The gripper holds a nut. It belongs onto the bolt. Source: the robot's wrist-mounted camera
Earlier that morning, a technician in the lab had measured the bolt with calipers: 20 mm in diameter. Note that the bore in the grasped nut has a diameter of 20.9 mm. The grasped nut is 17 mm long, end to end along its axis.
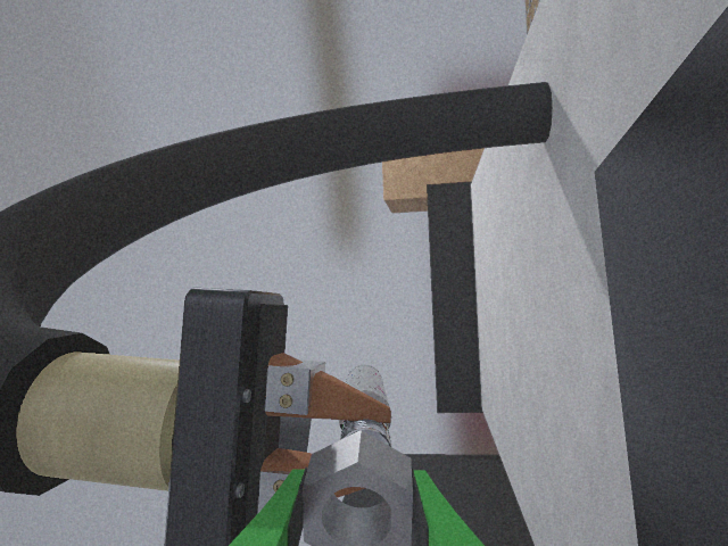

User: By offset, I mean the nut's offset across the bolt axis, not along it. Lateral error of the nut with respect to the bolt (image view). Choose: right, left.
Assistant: Left
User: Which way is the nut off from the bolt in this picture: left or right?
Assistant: left
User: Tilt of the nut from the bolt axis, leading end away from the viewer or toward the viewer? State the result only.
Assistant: Toward
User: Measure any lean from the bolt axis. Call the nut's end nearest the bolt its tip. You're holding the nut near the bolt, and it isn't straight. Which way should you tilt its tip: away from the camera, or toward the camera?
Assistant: away
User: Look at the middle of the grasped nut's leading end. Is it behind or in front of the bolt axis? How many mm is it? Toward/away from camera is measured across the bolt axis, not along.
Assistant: 4.4 mm behind
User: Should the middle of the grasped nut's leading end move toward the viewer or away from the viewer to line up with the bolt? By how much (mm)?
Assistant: 4.4 mm toward
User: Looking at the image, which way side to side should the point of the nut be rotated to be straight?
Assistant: Left
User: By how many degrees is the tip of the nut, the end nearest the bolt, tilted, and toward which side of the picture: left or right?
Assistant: 3.4° to the right
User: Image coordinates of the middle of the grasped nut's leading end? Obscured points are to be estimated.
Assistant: [360, 480]
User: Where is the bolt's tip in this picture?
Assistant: [365, 455]
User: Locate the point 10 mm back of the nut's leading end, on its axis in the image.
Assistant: [358, 501]
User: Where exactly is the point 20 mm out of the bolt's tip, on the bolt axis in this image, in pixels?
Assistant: [366, 475]
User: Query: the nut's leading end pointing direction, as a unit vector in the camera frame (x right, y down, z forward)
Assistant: [0.06, -0.23, 0.97]
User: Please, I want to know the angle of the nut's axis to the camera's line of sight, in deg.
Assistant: 36.6
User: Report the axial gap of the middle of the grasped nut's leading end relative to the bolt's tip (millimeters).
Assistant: 11.6
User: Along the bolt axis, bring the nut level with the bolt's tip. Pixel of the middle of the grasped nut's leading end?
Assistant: [360, 468]
